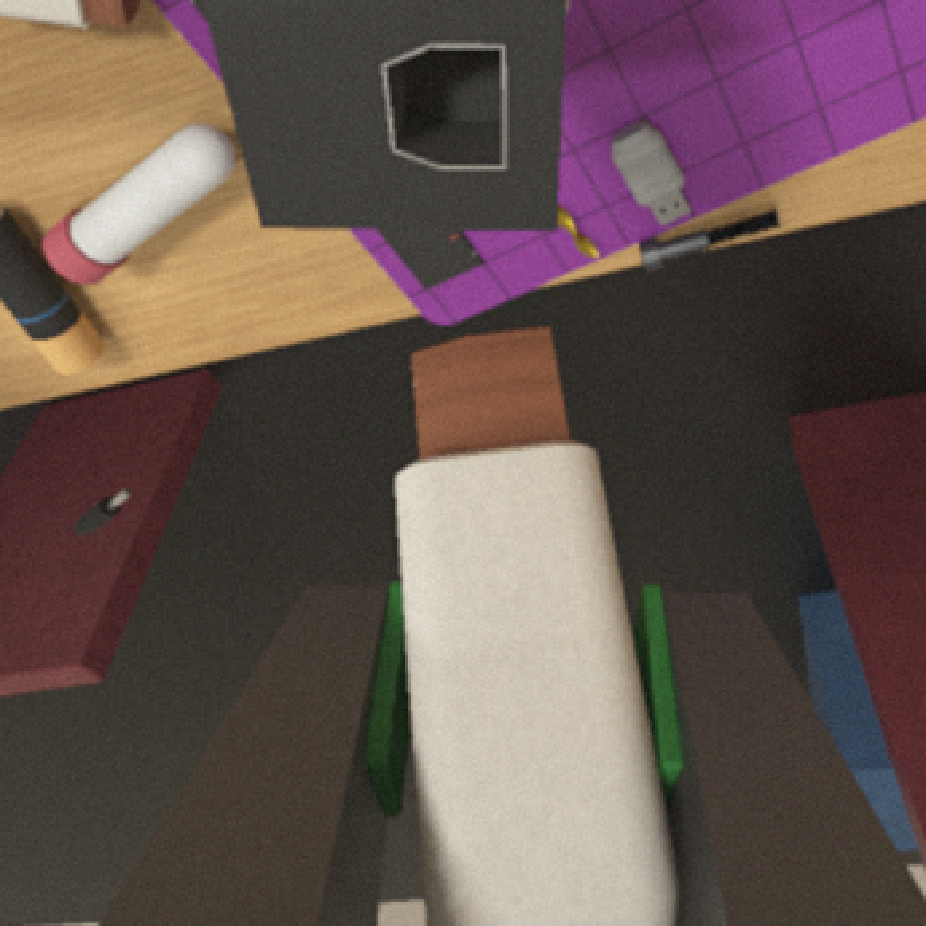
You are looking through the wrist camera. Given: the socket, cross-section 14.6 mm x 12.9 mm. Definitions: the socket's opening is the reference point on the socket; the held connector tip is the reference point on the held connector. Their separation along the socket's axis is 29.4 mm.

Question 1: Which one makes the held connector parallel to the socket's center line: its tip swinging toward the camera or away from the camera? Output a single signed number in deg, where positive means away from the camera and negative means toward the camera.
19
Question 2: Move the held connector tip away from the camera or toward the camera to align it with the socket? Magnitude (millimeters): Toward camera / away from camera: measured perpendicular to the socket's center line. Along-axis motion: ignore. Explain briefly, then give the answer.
Tip at [481, 367], socket at [446, 109]
Gap along the axis ≈ 29.4 mm
Pushed straight in, it lands at [492, 202]
Its miss has a component of 85.6 px away from the camera
Scale that way ≈ 7.36 px/mm
Offset = 85.6 / 7.36 = 11.6 mm
Answer: toward, 11.6 mm
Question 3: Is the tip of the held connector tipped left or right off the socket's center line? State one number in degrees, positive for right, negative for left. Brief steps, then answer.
Tip at [481, 367]
30 mm back along its center line: [524, 703]
If it were straight, that would be at [460, 670]
The difference has a component of 79.2 px right
At about 13.29 px/mm, that's 79.2 / 13.29 = 6.0 mm
Its tail end leans asin(6.0 / 30) = 12° that way, so its tip points left
Answer: -12
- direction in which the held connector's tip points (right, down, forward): [-0.14, -0.87, 0.47]
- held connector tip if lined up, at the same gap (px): [418, 265]
